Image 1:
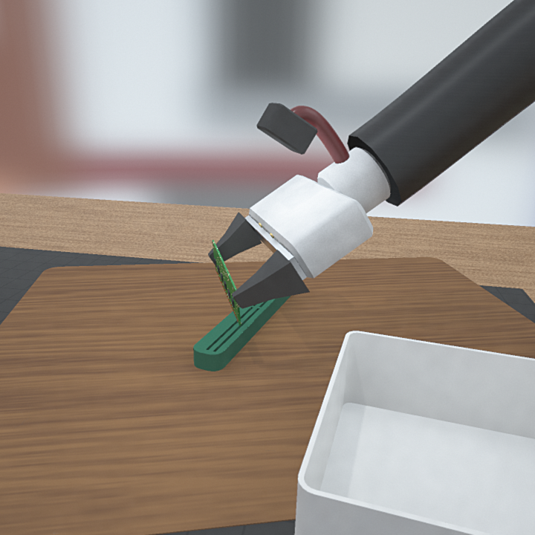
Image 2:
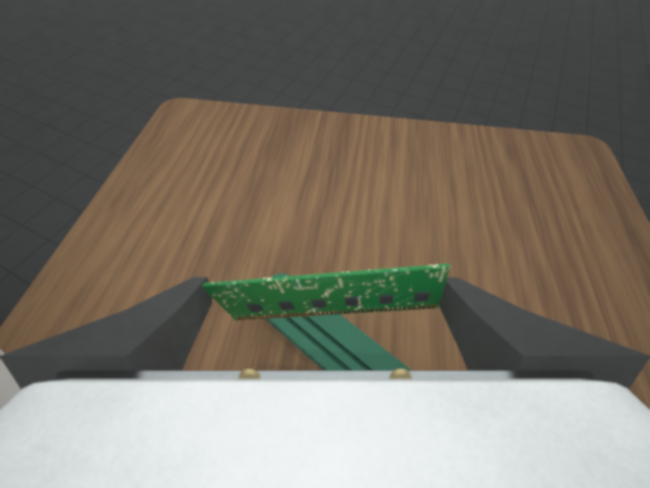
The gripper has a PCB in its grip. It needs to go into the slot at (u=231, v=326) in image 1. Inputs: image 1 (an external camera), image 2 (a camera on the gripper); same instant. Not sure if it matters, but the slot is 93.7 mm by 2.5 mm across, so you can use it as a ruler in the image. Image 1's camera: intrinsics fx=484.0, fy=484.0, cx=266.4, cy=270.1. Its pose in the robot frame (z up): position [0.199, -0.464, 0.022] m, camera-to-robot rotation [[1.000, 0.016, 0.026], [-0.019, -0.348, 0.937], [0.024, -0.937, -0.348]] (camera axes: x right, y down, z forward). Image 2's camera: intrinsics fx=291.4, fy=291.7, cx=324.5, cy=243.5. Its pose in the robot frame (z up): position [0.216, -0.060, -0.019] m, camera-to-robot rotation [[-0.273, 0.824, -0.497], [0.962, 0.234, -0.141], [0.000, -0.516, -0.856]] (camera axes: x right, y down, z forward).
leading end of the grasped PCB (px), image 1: (227, 295)
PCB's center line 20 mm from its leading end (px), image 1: (225, 276)
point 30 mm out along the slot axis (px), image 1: (231, 296)
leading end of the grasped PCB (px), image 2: (331, 313)
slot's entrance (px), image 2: (332, 339)
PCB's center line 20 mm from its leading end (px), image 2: (324, 292)
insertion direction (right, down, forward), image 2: [0.00, 0.52, 0.86]
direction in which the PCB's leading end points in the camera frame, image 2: [0.16, 0.61, 0.77]
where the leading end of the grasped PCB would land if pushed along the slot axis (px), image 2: (330, 331)
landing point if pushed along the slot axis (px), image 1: (227, 327)

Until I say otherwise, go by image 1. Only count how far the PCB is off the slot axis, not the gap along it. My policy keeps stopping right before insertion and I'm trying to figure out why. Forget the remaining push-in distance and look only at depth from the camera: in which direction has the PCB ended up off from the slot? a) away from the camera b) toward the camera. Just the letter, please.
b

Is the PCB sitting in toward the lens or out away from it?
in

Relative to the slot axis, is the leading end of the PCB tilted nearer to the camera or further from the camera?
further

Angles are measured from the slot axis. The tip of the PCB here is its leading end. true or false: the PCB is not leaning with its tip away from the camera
false

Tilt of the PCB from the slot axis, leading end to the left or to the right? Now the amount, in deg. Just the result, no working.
4.9° right

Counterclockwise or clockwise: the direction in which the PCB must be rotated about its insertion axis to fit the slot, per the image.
clockwise

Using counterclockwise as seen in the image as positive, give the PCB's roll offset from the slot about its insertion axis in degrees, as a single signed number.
39.1

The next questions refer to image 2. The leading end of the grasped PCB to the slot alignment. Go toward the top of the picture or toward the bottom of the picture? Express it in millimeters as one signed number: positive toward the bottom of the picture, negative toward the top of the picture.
+4.2

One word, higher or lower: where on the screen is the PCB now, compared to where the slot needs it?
higher
